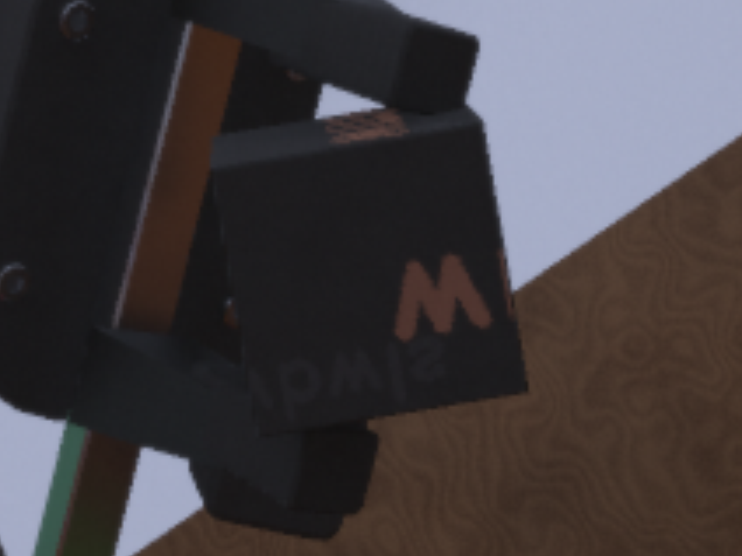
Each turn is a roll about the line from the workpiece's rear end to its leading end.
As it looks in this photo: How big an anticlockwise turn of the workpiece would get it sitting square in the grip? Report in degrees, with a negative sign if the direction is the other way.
-24
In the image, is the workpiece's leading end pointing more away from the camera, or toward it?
Toward
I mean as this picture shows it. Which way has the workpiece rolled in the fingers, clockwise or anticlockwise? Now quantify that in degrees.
24° anticlockwise
